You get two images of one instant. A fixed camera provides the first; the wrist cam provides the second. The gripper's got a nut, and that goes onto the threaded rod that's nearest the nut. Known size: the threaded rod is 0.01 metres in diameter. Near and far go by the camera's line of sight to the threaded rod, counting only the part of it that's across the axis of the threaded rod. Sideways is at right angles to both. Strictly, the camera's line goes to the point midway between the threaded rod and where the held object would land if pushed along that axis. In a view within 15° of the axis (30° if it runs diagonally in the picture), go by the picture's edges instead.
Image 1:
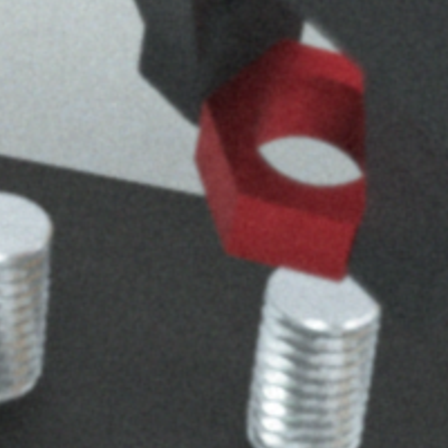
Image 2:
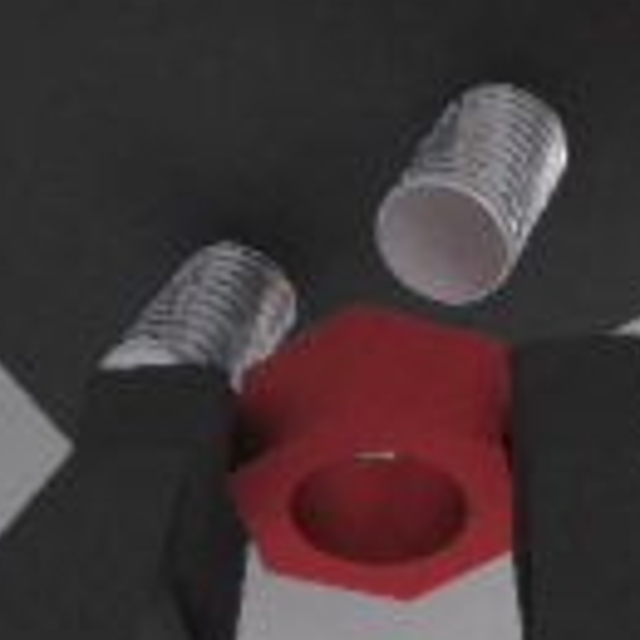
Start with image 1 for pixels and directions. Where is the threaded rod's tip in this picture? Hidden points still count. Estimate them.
[324, 290]

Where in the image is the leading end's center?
[303, 190]

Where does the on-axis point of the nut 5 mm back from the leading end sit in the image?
[312, 155]

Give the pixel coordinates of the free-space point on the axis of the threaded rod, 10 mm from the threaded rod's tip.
[339, 193]

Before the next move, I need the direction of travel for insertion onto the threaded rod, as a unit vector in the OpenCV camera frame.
[-0.08, 0.87, 0.49]

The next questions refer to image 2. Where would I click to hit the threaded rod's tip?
[442, 243]

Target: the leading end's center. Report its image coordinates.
[386, 402]

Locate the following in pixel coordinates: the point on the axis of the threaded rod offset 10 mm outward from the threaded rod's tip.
[393, 322]

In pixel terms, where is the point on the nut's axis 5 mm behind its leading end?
[382, 464]

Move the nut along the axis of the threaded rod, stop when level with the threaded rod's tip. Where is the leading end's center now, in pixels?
[444, 301]

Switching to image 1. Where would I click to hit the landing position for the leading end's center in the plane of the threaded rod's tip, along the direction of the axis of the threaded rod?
[285, 310]

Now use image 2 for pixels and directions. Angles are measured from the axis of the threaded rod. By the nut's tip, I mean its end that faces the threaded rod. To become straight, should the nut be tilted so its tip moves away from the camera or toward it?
It should be tilted so its tip moves away from the camera.

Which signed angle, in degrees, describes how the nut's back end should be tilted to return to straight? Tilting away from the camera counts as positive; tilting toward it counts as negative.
-4°

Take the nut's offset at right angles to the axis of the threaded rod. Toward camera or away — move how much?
4.1 mm toward the camera.

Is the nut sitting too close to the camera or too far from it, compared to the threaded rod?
Too far

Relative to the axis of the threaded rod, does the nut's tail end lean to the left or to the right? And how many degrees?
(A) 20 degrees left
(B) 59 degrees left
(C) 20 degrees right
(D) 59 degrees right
C

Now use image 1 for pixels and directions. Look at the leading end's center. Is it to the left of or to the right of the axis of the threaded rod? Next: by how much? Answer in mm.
Left, 3.0 mm

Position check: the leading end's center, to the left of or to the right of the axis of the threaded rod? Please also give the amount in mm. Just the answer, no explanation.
Left, 3.0 mm

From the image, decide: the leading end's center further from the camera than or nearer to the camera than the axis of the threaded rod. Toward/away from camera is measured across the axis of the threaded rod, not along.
Nearer
